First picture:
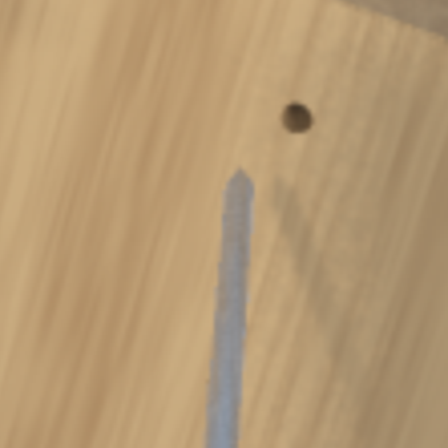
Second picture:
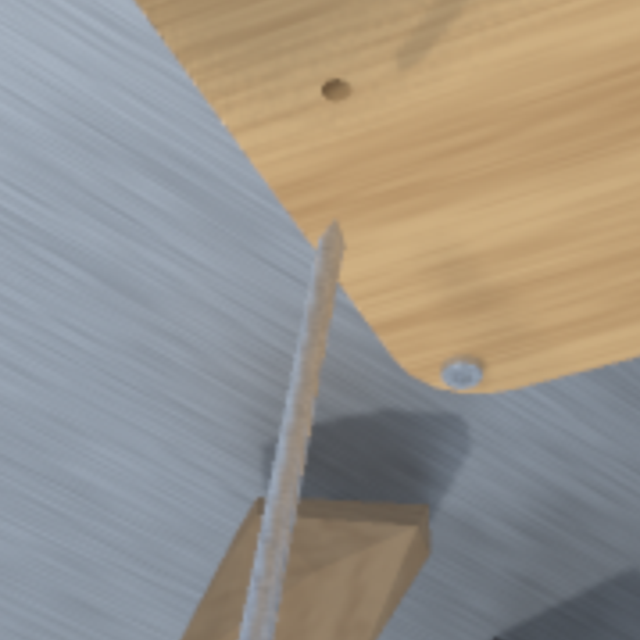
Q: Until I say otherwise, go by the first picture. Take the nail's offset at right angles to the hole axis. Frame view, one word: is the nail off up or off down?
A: up

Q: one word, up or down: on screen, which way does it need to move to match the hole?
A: down

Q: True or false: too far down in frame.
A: False

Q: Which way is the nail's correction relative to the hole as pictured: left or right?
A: Right

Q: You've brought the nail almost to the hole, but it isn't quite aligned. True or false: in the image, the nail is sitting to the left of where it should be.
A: True

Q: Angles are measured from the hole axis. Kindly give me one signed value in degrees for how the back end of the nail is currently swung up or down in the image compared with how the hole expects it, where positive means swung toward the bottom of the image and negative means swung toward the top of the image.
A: +4°

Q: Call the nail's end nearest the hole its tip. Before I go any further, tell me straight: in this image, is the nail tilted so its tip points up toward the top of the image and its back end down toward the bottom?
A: Yes

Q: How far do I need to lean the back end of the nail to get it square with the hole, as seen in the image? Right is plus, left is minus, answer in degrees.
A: -14°

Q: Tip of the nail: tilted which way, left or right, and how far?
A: 14° to the left

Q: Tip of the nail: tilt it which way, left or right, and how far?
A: 14° to the right
